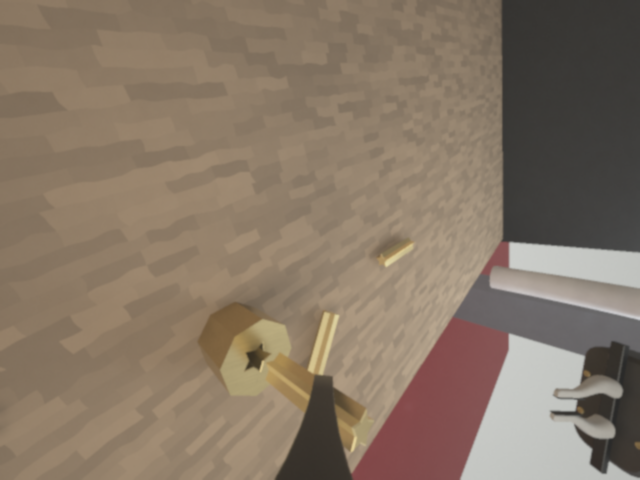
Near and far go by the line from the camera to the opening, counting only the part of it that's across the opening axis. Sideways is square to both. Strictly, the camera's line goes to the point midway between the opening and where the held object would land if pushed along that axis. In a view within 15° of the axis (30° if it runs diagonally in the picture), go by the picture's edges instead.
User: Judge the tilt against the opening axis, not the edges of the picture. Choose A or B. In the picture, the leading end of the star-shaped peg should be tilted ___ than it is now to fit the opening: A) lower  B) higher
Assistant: B
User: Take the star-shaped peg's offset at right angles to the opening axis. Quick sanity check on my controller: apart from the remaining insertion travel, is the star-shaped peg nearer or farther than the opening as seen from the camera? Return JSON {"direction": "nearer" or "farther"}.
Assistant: {"direction": "farther"}
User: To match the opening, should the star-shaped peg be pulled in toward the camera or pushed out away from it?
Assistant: Pulled in
